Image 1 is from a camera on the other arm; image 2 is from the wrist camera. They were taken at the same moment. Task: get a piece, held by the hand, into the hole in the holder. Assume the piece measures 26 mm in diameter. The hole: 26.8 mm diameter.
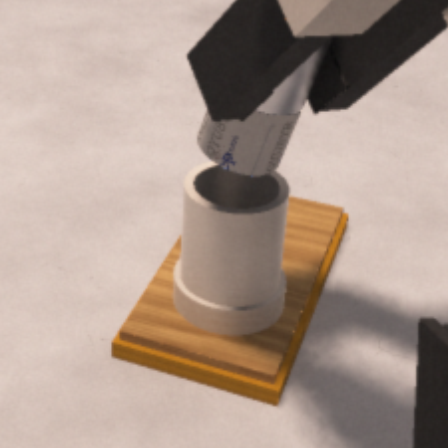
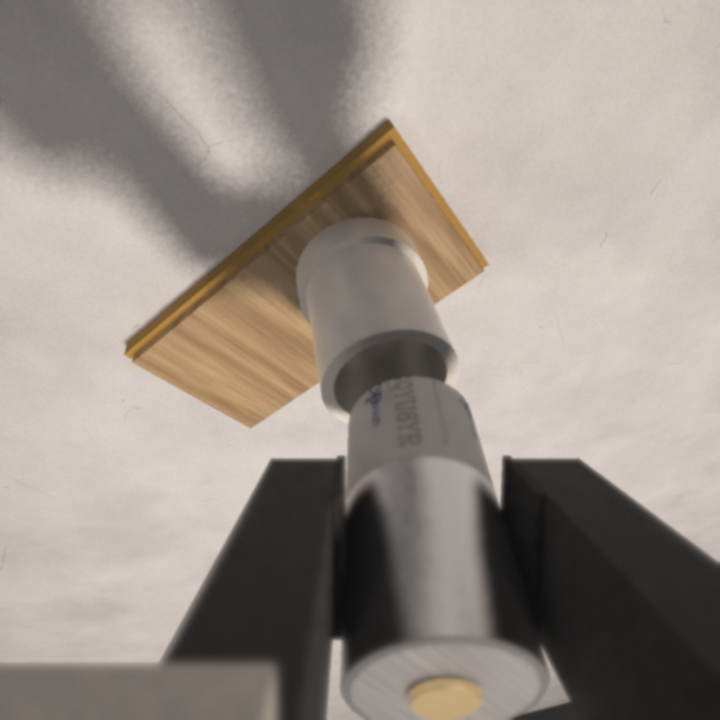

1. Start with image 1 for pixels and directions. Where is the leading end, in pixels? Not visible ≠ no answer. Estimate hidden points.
(237, 150)
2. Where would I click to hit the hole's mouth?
(236, 185)
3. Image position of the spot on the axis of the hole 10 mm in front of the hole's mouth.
(238, 157)
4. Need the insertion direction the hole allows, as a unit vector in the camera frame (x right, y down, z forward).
[0.01, 0.88, 0.47]
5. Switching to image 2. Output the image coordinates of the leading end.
(409, 425)
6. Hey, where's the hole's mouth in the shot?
(391, 383)
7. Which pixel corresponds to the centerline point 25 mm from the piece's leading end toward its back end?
(422, 525)
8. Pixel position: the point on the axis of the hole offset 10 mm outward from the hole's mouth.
(401, 417)
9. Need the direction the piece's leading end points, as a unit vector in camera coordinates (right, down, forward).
[0.00, -0.55, 0.83]
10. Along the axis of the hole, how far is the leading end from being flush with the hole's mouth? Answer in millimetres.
13 mm
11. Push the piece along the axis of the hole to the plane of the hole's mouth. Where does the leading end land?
(396, 380)
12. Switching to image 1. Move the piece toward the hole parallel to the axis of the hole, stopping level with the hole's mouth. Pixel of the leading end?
(235, 187)
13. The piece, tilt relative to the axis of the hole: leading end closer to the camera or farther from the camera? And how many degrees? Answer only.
3 degrees farther
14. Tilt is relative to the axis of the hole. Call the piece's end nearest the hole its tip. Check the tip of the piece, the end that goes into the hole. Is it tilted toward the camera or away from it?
Away from it
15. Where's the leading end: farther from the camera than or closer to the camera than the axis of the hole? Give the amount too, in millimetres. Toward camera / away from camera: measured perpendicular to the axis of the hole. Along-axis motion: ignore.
1 mm closer
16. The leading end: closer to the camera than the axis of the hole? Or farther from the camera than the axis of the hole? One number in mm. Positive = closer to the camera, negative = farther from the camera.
+1
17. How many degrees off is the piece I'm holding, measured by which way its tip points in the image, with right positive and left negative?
-14°
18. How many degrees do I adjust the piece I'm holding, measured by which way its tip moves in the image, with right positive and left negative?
14°
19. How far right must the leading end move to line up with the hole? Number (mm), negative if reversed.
0
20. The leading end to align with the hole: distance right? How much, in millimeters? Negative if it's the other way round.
0
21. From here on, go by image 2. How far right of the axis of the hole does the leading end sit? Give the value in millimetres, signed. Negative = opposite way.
+1
